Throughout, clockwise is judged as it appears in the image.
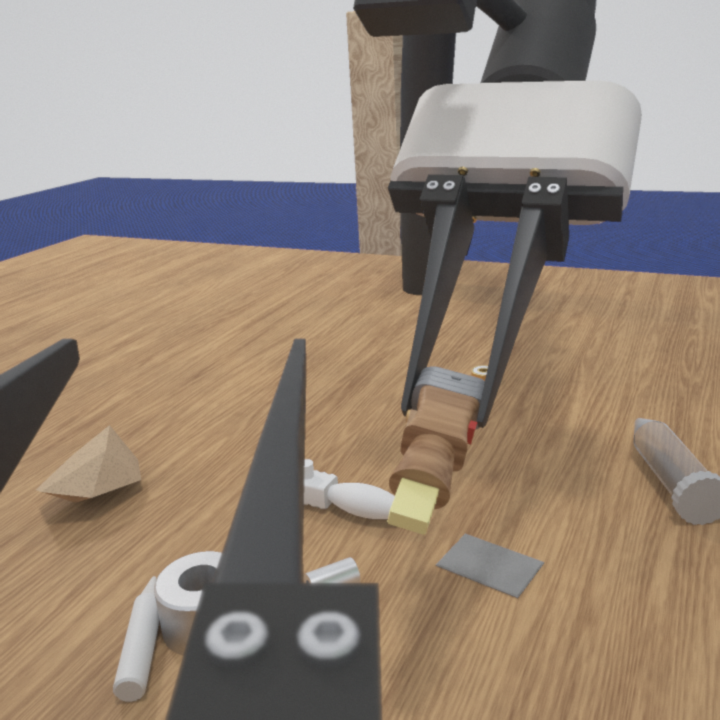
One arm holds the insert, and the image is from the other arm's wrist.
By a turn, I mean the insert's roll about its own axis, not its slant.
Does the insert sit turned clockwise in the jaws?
Yes
